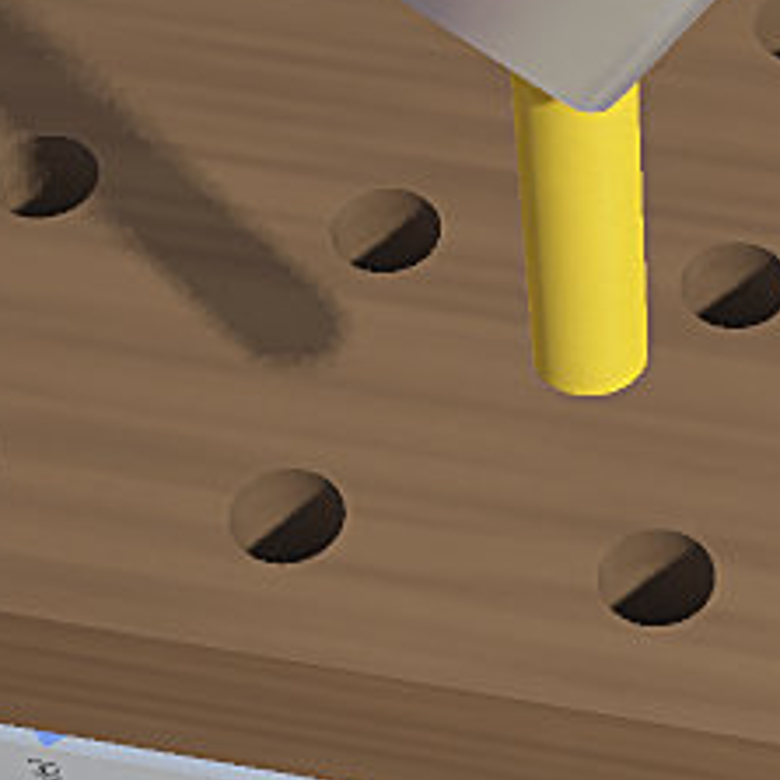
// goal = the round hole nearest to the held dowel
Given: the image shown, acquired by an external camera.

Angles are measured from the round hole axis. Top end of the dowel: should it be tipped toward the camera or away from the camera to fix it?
toward

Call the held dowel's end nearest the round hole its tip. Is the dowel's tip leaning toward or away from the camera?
It's leaning toward the camera.

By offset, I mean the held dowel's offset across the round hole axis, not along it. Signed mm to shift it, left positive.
-3 mm

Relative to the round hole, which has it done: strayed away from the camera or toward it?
toward
